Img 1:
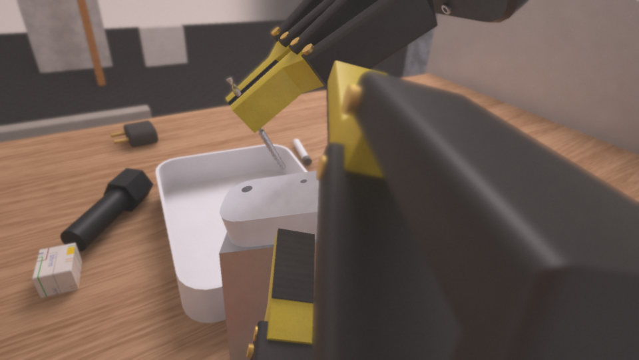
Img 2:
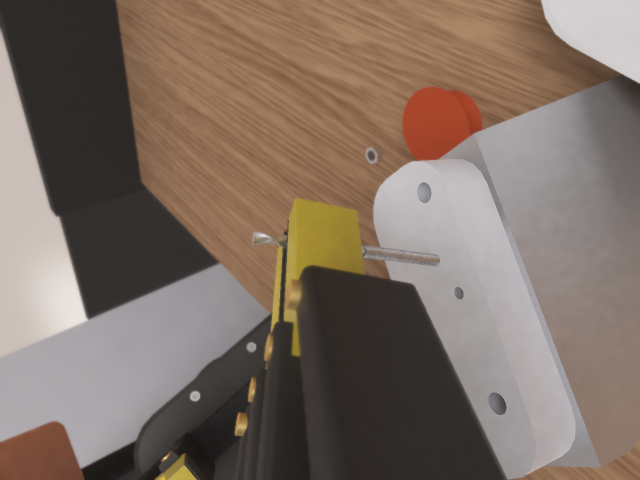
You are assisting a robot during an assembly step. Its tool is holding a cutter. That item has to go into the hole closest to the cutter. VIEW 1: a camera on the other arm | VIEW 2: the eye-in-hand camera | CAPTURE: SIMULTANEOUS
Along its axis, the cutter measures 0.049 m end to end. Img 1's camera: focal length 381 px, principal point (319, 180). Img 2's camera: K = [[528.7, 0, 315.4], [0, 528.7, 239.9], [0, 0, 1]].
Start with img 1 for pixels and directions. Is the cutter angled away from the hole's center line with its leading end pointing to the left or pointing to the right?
right
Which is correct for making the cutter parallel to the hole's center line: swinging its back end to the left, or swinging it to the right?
right
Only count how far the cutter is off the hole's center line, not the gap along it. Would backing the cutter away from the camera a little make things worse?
Yes
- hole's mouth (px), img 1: (303, 181)
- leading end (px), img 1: (283, 168)
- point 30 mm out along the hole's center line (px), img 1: (290, 124)
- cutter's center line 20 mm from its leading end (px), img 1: (262, 134)
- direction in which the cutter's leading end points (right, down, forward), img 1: [0.43, 0.76, 0.49]
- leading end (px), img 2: (437, 260)
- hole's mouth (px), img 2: (458, 293)
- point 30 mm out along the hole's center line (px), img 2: (365, 315)
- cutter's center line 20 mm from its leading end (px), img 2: (368, 252)
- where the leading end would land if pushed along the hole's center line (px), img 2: (456, 256)
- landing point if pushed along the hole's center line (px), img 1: (286, 179)
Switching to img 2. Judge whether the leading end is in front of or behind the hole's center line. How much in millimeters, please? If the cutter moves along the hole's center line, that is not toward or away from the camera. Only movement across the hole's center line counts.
2.3 mm in front
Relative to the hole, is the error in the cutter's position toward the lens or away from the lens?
Toward the lens
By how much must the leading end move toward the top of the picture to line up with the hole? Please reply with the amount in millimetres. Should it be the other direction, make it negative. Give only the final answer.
-9.3
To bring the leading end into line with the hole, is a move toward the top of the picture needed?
no
